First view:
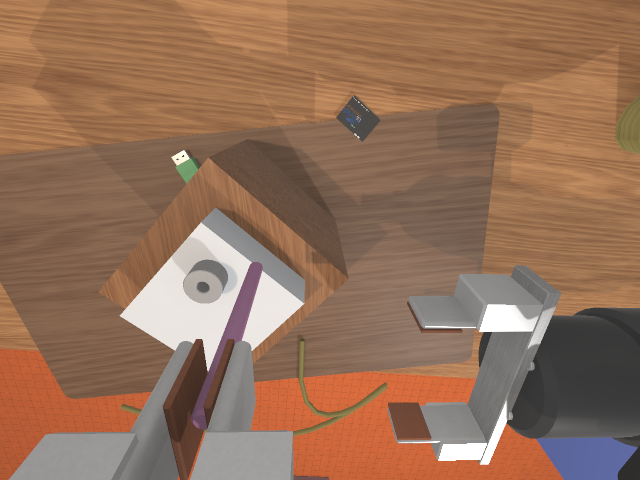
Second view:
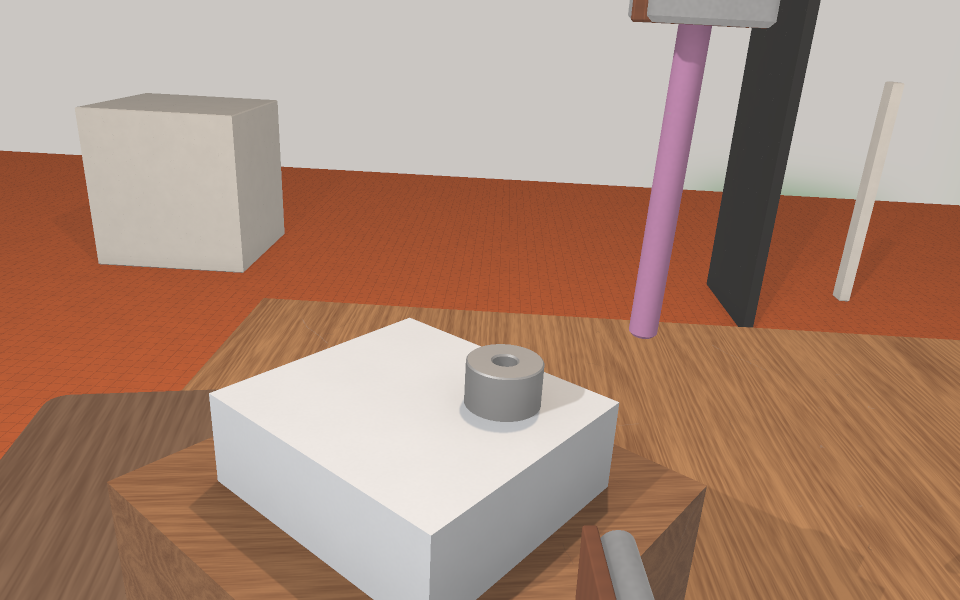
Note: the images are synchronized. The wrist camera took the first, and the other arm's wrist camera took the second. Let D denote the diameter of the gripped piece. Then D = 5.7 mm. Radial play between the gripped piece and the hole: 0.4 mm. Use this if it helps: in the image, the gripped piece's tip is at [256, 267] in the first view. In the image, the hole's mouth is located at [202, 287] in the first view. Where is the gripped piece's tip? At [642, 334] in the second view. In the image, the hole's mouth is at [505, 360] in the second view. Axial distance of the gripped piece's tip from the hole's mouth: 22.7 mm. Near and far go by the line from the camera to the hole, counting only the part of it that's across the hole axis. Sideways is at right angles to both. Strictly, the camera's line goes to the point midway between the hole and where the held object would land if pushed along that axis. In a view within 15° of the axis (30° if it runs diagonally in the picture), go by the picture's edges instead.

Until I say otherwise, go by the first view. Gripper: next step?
Move the gripped piece 17.8 mm left and 36.5 mm away from the camera. Then slide it straight in.
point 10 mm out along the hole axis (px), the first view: [196, 298]
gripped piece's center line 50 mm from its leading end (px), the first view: [228, 347]
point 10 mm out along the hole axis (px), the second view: [507, 324]
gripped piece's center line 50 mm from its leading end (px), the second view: [685, 81]
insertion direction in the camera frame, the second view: [-0.05, 0.93, 0.37]
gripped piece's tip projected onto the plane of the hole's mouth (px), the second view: [628, 430]
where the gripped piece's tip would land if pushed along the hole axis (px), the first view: [263, 245]
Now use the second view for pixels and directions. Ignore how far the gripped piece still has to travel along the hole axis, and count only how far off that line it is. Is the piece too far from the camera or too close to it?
Too close to the camera, by 27.1 mm.
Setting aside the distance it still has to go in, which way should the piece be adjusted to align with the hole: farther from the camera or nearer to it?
Farther
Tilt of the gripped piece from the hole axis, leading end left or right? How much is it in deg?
left, 1.3 degrees
